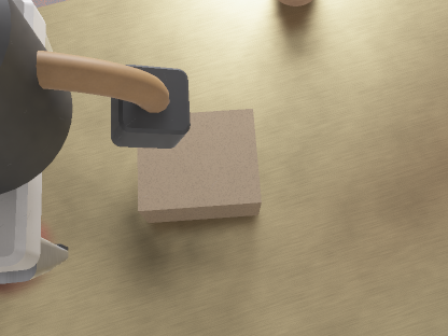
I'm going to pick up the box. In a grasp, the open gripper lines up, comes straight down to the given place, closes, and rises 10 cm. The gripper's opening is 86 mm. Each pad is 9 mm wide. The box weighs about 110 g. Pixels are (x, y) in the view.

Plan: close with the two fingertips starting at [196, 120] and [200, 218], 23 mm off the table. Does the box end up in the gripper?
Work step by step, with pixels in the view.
Way in: clear.
The fingers overlap it by 34 mm from their tips.
Width at the pads: 77 mm
Once gripped, the pads press on it head-on.
Weight: about 110 g
Center of mass: [199, 167], 1 mm horizontally from the middle of where it's gripped
The pads can hold that.
Answer: Yes
